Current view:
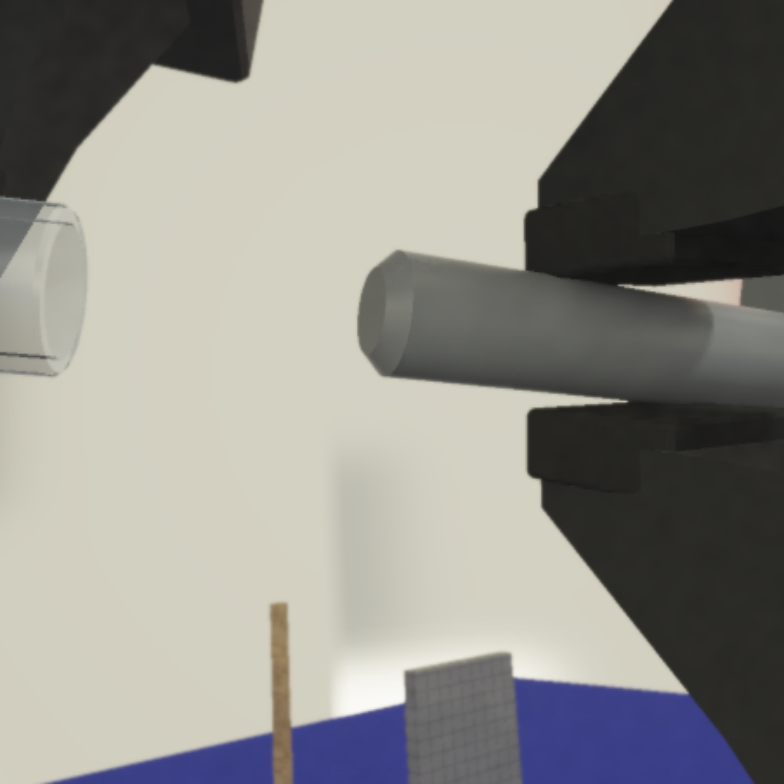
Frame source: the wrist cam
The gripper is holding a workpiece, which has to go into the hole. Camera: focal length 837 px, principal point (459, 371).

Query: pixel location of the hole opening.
(65, 291)
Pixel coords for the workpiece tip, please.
(370, 310)
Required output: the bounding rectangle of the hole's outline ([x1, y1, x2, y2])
[44, 222, 84, 359]
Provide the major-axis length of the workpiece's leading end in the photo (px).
89
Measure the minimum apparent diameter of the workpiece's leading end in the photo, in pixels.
27
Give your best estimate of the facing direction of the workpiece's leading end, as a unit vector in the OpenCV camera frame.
[-0.91, -0.10, -0.41]
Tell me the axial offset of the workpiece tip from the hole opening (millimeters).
25
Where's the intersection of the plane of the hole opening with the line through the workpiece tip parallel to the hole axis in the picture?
(59, 281)
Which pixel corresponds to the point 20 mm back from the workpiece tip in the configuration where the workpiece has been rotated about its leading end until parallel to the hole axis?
(594, 332)
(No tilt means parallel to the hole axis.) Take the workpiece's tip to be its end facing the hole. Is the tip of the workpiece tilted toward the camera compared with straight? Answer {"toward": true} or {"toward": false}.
{"toward": true}
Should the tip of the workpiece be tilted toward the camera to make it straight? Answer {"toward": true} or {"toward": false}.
{"toward": false}
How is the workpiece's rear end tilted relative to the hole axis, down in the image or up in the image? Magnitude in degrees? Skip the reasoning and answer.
2° down
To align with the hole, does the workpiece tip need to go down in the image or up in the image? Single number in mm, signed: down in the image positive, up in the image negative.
1
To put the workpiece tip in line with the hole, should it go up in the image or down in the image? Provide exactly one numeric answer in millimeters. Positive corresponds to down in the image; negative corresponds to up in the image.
1
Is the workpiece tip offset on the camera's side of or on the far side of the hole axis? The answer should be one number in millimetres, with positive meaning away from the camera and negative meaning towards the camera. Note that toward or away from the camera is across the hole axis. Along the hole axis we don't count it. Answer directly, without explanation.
-2
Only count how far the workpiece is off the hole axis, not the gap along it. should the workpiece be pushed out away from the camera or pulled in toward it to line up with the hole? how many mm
pushed out away from the camera, 2 mm
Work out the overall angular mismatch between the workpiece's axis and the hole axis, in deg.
14
